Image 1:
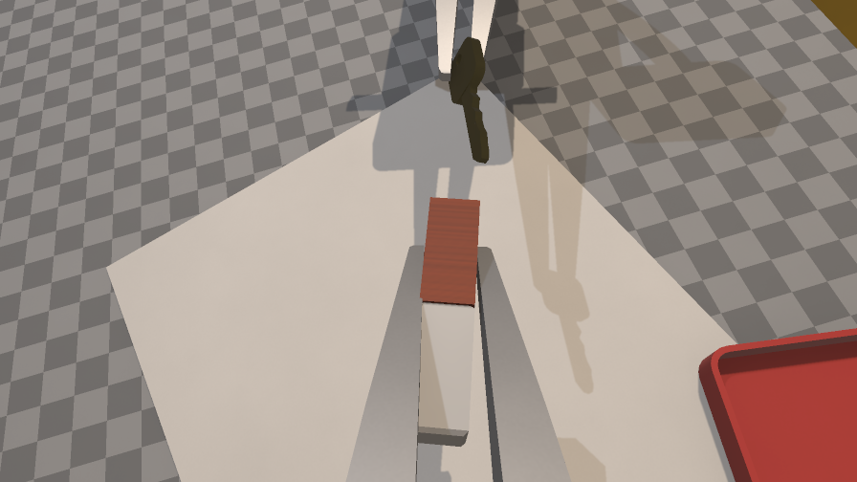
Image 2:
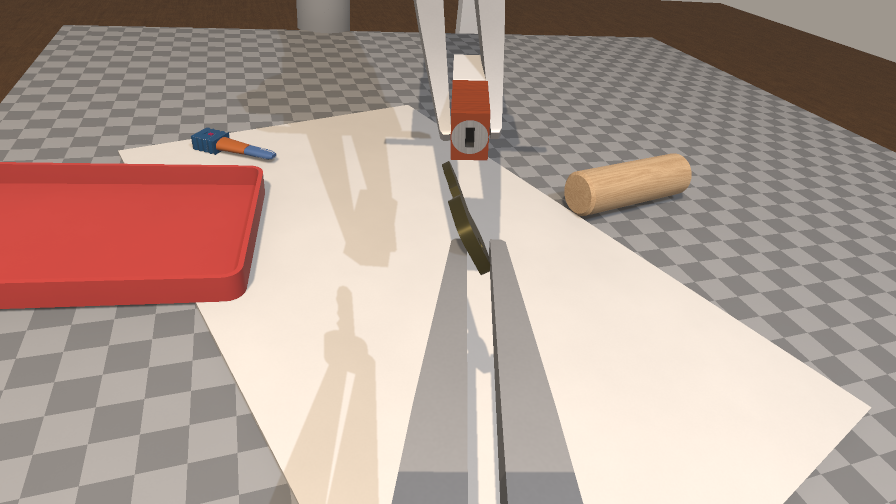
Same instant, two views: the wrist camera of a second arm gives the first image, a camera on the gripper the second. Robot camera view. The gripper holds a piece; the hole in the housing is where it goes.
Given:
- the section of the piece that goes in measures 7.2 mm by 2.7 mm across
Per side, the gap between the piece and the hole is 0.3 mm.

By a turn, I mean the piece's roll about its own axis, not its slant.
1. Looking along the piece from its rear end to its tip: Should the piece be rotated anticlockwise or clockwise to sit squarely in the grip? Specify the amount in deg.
Clockwise, 24°

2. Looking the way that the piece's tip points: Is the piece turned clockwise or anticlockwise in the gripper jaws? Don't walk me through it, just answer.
Anticlockwise

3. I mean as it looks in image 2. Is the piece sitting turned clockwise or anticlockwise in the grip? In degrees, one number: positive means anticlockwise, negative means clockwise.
24
